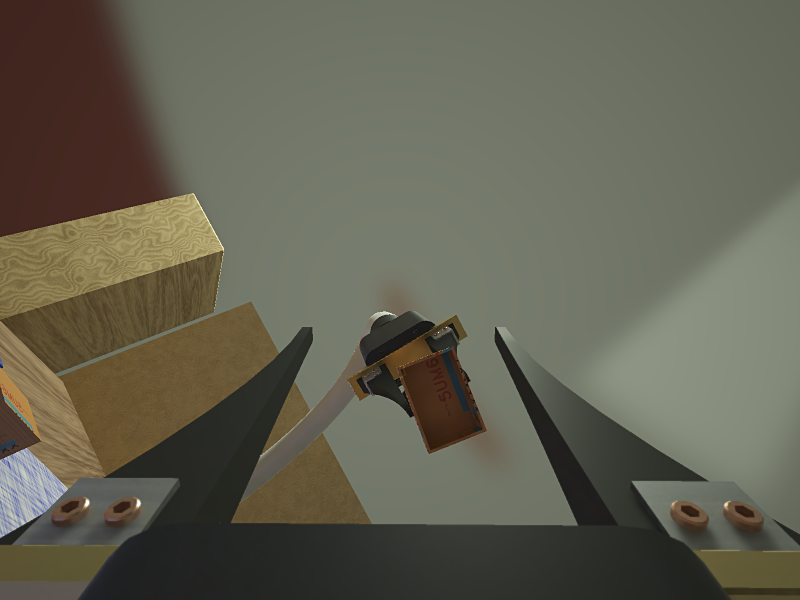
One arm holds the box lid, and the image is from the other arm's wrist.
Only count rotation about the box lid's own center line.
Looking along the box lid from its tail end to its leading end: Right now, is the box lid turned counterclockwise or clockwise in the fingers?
Counterclockwise

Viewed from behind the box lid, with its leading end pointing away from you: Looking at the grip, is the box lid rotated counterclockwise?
Yes

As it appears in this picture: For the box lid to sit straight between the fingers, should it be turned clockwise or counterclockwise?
Counterclockwise

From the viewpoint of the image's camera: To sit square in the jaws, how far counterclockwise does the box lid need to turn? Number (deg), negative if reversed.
+10
